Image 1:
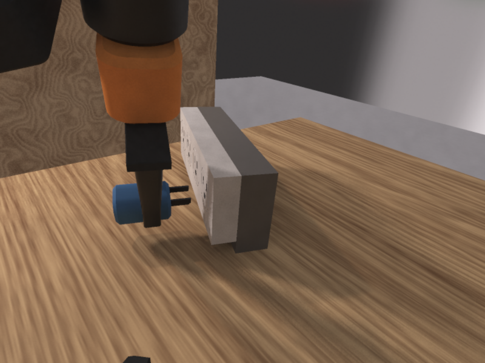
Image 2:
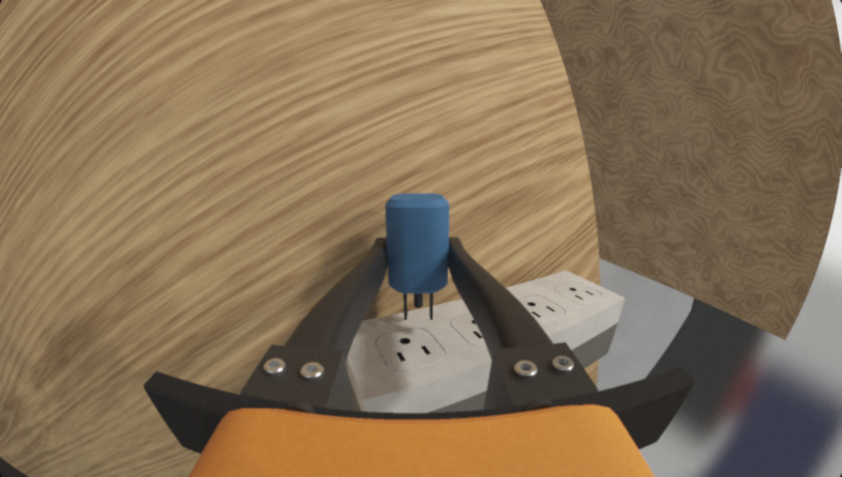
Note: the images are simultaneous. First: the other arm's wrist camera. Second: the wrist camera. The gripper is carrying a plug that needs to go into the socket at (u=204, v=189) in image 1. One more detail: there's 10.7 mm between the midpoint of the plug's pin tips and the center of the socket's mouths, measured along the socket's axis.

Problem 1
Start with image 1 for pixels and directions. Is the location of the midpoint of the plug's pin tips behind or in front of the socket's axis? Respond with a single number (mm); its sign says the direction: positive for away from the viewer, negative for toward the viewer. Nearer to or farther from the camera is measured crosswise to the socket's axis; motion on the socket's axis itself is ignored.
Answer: 15.8
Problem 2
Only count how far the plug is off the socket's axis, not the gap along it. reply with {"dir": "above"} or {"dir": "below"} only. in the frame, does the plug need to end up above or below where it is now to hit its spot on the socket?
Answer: {"dir": "above"}
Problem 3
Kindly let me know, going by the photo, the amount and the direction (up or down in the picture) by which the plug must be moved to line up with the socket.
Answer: Up, 5.9 mm
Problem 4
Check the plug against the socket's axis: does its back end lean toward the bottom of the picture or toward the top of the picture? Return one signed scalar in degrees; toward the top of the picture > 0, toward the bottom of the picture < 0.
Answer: 0
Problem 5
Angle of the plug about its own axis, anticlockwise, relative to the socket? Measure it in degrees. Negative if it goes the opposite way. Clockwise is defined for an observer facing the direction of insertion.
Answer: -23
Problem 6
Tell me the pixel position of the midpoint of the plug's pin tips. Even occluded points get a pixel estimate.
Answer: (189, 197)
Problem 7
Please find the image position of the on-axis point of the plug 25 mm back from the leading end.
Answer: (159, 200)
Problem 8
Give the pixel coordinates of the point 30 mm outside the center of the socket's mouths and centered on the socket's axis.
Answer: (166, 192)
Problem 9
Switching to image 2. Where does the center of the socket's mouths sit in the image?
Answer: (409, 347)
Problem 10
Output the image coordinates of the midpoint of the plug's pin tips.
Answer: (418, 312)
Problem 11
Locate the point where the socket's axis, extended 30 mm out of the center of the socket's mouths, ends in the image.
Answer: (408, 293)
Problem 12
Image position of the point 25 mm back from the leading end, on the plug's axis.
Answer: (417, 267)
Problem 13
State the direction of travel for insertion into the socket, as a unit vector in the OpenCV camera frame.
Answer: [0.00, 0.96, 0.29]
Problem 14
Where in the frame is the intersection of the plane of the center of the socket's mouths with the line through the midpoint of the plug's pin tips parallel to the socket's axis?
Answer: (418, 329)
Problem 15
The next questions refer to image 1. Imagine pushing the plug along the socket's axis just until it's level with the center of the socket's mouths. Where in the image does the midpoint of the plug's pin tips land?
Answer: (202, 196)
